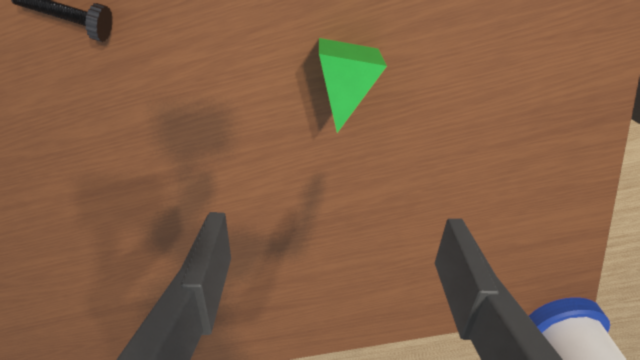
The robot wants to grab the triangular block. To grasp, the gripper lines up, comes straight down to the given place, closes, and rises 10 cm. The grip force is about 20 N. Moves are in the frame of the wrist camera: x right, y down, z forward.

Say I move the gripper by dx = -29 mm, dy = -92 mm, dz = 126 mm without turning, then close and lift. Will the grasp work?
No.
